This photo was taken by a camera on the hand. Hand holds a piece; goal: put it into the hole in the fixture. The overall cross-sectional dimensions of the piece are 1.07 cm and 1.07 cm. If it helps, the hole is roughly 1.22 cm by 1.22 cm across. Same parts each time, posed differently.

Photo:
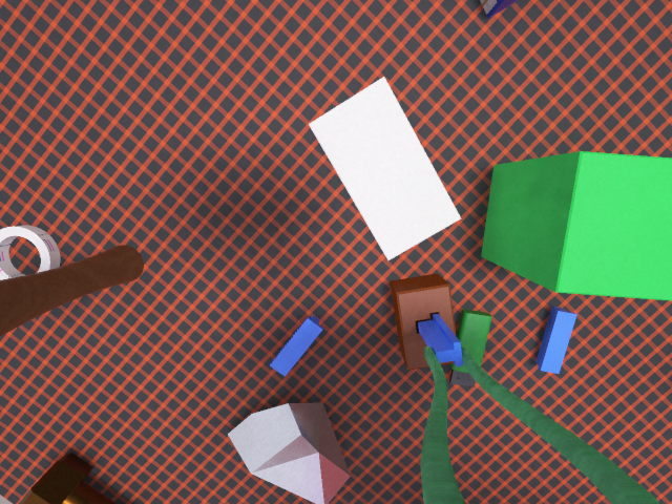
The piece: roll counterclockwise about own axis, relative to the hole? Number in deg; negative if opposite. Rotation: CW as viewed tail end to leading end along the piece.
0

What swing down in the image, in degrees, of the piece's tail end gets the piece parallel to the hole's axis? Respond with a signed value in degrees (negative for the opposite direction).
0

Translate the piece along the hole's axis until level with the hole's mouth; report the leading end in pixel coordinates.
(428, 324)

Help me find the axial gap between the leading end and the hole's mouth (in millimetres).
0.5 mm

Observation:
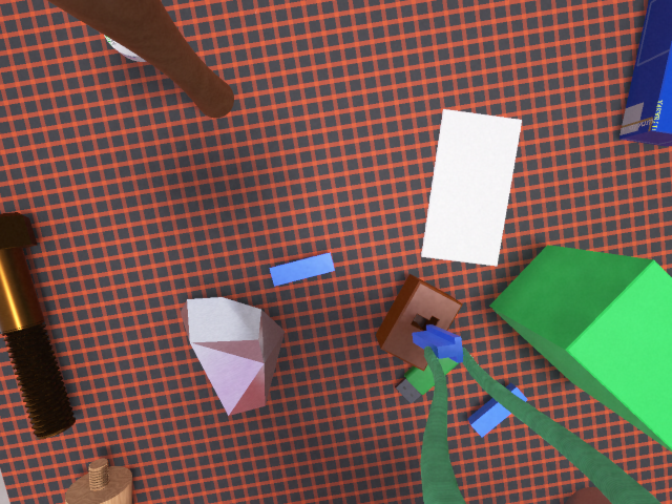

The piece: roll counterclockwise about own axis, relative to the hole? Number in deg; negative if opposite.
+35

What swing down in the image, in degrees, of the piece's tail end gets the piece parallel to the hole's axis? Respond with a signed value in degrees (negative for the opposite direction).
+8

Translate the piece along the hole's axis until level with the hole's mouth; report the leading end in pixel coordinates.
(417, 329)

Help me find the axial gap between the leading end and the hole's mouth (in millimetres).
11.5 mm
